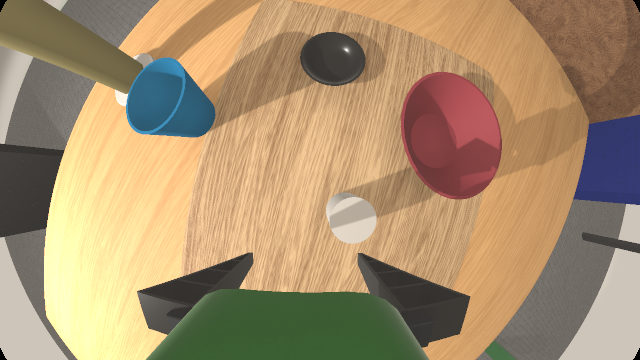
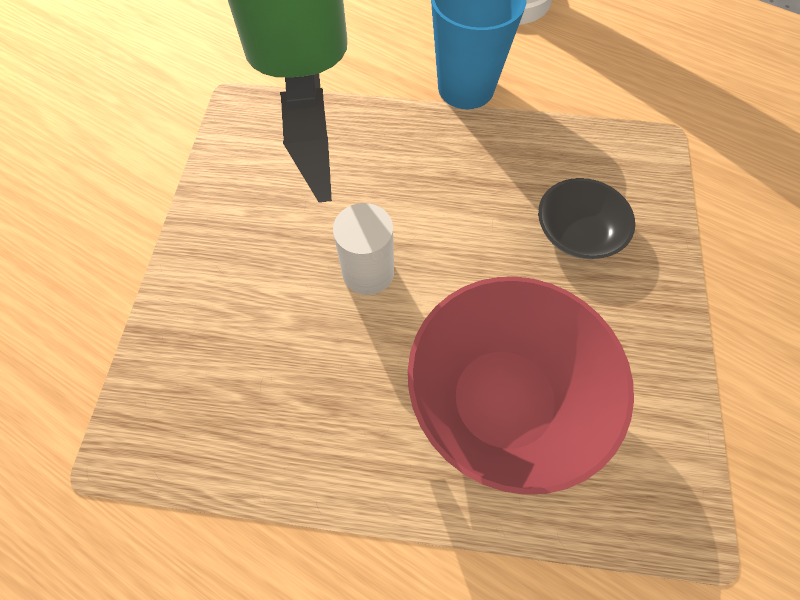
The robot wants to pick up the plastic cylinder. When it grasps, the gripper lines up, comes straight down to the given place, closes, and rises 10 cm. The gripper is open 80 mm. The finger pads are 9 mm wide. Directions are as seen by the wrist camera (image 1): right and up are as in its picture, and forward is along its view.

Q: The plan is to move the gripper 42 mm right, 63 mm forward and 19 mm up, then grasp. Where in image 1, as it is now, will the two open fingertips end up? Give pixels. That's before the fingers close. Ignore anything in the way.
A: [311, 220] and [388, 219]

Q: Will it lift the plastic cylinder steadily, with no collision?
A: Yes.

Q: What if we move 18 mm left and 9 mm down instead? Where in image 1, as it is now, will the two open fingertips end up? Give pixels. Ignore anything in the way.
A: [232, 266] and [333, 270]

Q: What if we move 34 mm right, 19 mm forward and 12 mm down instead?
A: [299, 265] and [392, 262]

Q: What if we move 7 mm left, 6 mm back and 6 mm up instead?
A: [240, 252] and [349, 254]

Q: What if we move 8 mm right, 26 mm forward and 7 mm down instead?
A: [270, 255] and [361, 255]
